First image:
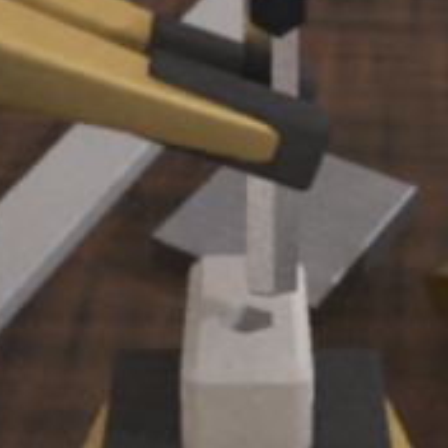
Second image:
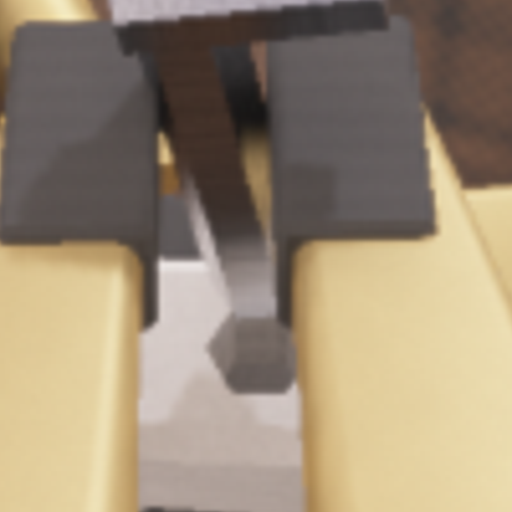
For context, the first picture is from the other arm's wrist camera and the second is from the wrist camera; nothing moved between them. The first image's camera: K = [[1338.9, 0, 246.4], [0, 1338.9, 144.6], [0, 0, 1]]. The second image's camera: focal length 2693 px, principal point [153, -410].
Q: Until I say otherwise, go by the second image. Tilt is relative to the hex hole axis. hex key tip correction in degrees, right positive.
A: -8
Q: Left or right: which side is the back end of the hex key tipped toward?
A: Left
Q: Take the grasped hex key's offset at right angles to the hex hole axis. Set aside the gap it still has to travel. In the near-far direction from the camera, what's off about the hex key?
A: It's too far from the camera.
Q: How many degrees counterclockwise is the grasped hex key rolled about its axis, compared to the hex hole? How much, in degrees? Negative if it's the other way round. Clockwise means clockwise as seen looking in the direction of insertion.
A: +3
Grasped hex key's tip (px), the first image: [272, 289]
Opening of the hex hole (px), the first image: [245, 319]
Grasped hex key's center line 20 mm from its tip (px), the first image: [270, 109]
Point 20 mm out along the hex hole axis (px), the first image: [245, 149]
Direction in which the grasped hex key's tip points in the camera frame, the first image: [0.01, 0.98, 0.20]
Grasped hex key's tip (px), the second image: [261, 279]
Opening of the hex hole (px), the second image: [259, 349]
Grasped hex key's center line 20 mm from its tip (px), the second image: [211, 109]
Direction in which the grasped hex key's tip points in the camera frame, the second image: [0.17, 0.67, 0.72]
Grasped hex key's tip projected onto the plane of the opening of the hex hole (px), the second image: [261, 308]
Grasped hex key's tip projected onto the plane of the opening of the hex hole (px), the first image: [271, 319]
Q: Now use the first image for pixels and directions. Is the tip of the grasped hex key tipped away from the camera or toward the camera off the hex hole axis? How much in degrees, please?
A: Toward, 8°
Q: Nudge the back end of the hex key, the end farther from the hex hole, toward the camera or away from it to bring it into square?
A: Toward the camera
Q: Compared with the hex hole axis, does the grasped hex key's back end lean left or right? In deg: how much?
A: Left, 1°
